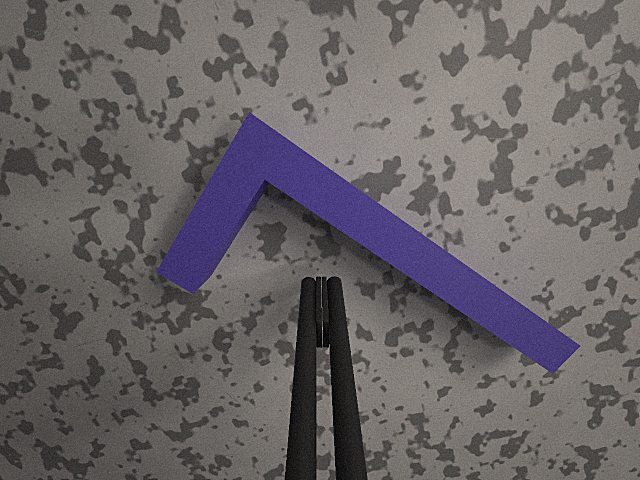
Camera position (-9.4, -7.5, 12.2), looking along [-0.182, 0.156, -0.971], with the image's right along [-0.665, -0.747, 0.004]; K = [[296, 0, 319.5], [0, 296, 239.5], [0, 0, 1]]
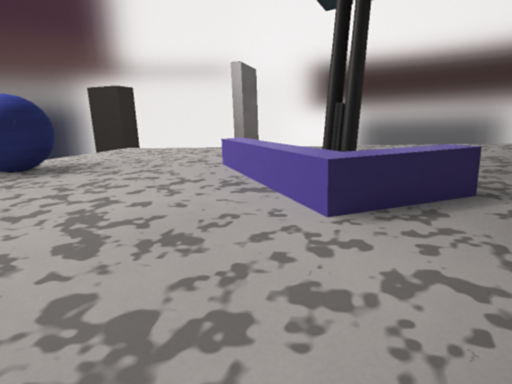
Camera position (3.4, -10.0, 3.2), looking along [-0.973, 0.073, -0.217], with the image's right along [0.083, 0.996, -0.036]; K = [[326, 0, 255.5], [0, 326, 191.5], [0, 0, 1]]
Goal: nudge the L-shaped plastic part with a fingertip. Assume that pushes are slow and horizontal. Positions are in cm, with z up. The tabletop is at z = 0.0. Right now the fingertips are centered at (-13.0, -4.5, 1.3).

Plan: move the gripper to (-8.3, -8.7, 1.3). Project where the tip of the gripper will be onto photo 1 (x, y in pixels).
(323, 117)

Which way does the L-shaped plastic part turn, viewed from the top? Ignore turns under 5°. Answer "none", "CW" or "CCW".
CW

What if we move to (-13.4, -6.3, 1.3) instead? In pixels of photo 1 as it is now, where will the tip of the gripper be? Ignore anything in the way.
(365, 266)

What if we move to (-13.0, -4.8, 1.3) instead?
(328, 282)

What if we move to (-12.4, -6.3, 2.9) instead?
(352, 261)
